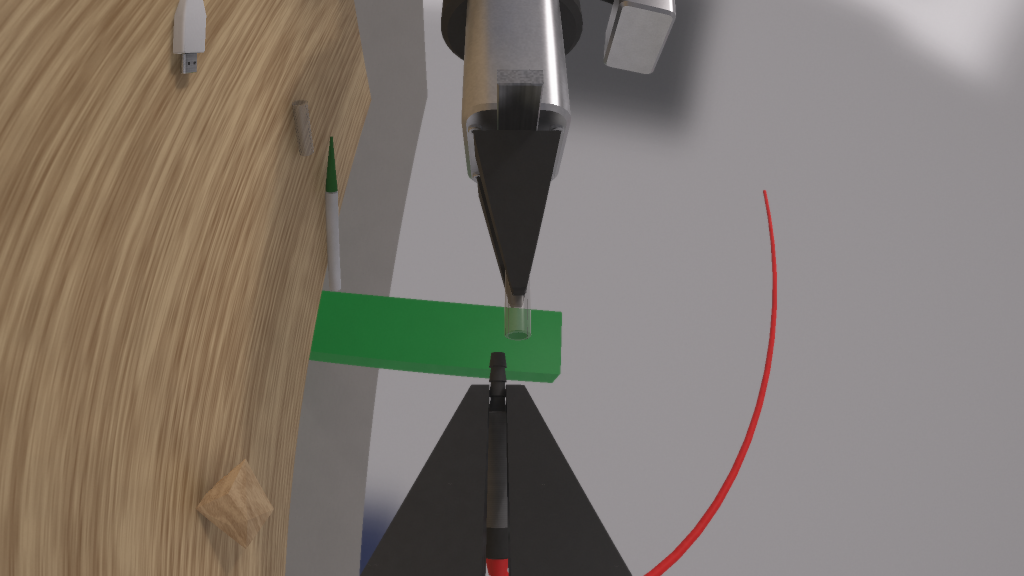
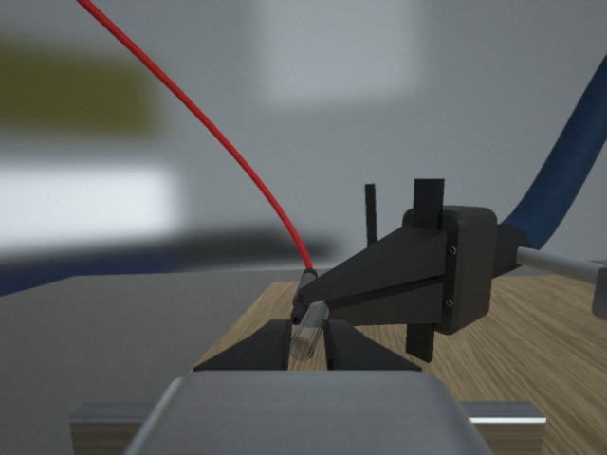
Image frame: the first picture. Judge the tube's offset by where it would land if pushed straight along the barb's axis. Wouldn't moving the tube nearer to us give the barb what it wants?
No
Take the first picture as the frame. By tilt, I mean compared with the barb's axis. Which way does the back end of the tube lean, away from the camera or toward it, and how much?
Away from the camera, 7 degrees.
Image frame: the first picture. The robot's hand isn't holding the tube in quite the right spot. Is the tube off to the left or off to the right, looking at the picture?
It's off to the right.
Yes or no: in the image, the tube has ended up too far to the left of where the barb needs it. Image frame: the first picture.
No
